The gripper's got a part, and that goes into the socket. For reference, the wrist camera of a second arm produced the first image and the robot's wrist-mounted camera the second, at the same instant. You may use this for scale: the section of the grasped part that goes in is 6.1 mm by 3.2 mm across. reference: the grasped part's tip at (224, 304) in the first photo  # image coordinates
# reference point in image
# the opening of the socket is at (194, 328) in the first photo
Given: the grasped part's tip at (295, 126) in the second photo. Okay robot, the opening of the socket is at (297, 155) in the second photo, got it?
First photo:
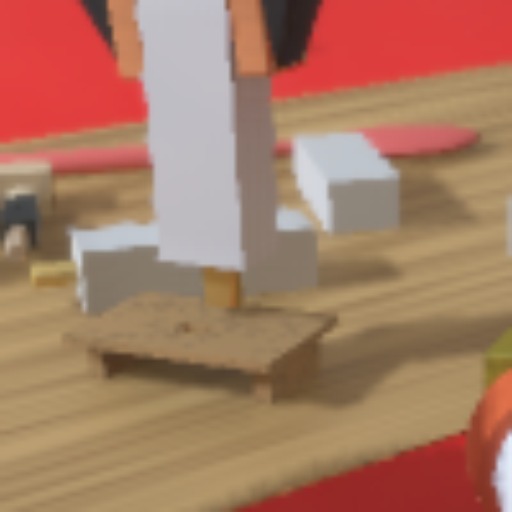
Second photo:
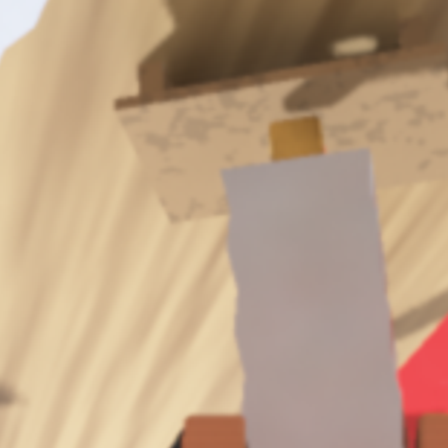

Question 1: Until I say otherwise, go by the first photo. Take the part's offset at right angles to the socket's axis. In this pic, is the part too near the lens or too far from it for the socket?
Too far
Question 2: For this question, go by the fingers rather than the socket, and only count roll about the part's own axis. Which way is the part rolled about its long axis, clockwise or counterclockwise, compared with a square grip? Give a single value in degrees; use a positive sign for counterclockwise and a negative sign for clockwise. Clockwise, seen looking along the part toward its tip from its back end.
+6
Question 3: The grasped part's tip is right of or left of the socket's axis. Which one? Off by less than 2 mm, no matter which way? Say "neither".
right
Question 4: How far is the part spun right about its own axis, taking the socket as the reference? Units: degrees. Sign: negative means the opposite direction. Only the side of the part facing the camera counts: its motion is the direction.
-2
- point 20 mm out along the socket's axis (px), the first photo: (184, 208)
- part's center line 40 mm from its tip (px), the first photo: (206, 62)
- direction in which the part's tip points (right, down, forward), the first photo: [0.01, 0.94, 0.35]
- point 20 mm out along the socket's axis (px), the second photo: (313, 301)
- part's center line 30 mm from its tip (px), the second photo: (320, 362)
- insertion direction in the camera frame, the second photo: [-0.11, -0.94, 0.32]
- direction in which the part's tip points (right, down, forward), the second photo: [-0.11, -0.94, 0.32]
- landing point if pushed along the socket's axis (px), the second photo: (293, 113)
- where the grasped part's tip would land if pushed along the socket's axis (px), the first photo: (224, 314)
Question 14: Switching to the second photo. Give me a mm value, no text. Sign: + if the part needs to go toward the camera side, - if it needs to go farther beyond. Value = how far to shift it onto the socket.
-8.1
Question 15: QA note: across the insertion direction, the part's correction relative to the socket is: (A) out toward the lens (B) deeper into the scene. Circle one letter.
B
